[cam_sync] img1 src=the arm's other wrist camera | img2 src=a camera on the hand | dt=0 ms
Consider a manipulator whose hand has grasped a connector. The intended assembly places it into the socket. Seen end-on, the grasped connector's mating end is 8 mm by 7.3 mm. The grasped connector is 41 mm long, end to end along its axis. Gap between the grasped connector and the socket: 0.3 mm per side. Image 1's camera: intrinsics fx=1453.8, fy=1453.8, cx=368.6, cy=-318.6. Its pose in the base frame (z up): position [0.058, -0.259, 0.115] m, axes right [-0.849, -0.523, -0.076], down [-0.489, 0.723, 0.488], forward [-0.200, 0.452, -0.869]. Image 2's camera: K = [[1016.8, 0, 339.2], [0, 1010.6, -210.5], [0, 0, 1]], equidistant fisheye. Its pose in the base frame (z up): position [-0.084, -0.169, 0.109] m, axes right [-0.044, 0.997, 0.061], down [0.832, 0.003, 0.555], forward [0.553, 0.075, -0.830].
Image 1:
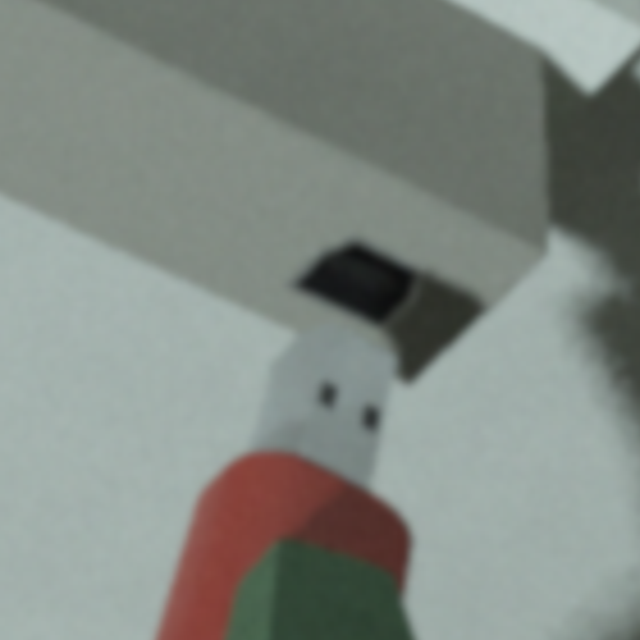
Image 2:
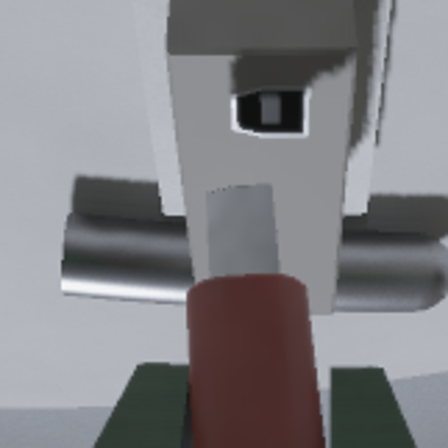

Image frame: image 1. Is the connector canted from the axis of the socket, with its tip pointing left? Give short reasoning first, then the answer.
Tip at x=341, y=359
10 mm back along its center line: x=312, y=487
If it were straight, that would be at x=328, y=489
The difference has a component of 16.2 px left
At about 14.46 px/mm, that's 16.2 / 14.46 = 1.1 mm
Its tail end leans asin(1.1 / 10) = 6° that way, so its tip points right
So: no
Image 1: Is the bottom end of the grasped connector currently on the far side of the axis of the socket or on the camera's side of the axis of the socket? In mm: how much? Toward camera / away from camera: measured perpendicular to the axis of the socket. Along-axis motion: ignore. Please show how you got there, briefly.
Image 1: tip at x=341, y=359, socket at x=361, y=281
Image 2: tip at x=240, y=201, socket at x=270, y=112
Let g be the gap along the axis, d the offset away from image 1's camera, and s the offset to the right in image 1
s ≈ -1.0 mm
In image 1 it looks 5.6 mm out along the axis: 0.79 g + 0.62 d = 5.6
In image 2 it looks 10.2 mm out along the axis: 0.79 g - 0.28 d - 0.55 s = 10.2
Solving: g = 10.6 mm, d = -4.5 mm
So: camera's side, 4.5 mm
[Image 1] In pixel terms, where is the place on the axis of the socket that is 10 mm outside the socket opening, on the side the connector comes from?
x=351, y=391
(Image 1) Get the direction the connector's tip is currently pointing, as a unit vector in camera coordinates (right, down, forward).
[0.19, -0.48, 0.86]
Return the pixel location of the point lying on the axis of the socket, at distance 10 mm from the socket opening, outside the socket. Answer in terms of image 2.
x=271, y=182
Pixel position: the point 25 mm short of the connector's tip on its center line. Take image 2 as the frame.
x=257, y=411
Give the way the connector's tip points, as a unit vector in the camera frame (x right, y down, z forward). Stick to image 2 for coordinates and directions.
[-0.12, -0.63, 0.77]
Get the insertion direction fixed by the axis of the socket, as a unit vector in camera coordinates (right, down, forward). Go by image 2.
[-0.06, -0.55, 0.83]
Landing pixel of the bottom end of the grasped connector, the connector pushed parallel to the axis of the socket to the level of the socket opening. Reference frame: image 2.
x=240, y=127
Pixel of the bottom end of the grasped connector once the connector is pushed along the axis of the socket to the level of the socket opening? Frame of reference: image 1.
x=353, y=243
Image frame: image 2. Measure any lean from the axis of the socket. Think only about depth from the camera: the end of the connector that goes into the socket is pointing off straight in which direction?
Toward the camera
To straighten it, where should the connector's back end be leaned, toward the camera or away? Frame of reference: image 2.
It should be leaned toward the camera.
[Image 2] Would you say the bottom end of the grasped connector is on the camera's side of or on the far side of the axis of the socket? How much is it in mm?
far side, 3.0 mm
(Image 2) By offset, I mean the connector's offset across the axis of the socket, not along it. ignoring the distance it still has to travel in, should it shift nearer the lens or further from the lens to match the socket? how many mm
nearer the lens, 3.0 mm
